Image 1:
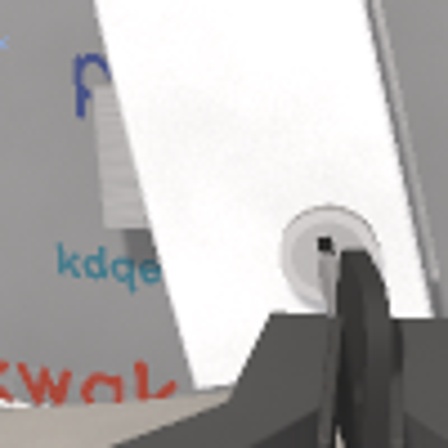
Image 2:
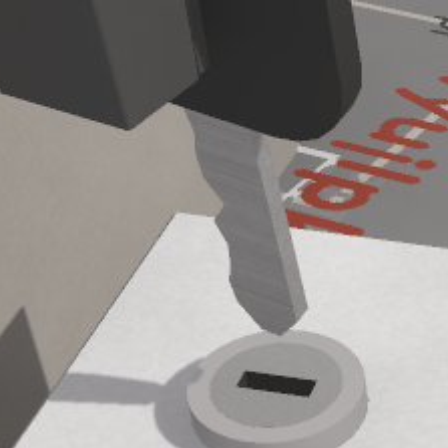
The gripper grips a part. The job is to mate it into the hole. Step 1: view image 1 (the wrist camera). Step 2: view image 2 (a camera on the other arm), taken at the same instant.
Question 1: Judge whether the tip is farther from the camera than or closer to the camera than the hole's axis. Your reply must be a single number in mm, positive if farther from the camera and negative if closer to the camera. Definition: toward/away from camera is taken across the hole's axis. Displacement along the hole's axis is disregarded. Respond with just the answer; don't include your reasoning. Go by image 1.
-0.9
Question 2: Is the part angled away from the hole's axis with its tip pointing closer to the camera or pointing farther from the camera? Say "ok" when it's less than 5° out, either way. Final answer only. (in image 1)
ok
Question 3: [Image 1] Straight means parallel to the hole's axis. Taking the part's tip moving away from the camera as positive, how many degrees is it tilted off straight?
3.6°
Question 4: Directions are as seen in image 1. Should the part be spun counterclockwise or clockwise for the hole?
Counterclockwise
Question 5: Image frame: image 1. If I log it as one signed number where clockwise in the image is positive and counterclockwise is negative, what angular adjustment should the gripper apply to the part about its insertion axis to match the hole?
-14.0°
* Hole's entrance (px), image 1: [328, 256]
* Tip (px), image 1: [324, 266]
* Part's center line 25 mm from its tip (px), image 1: [344, 321]
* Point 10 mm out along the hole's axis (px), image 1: [325, 277]
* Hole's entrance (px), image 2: [276, 384]
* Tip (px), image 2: [276, 325]
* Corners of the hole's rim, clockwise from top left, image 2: [244, 370], [317, 381], [309, 397], [235, 387]
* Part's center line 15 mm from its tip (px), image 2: [246, 209]
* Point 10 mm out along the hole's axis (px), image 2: [263, 302]
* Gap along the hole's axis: 7.4 mm
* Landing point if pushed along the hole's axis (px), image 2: [286, 385]
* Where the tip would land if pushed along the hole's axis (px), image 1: [327, 251]
